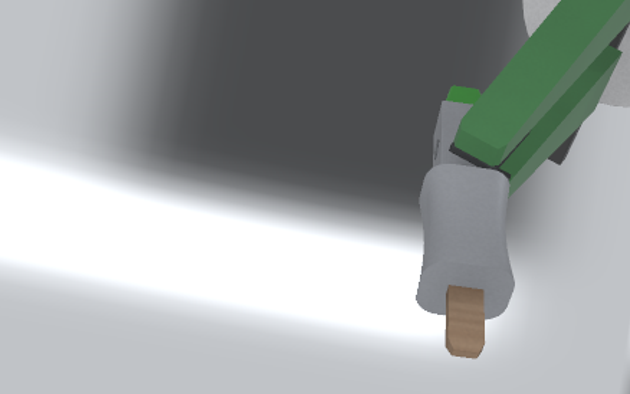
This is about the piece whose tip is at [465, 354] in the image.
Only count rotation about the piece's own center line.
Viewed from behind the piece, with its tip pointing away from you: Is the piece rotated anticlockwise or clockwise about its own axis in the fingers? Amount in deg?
clockwise, 4.8 deg
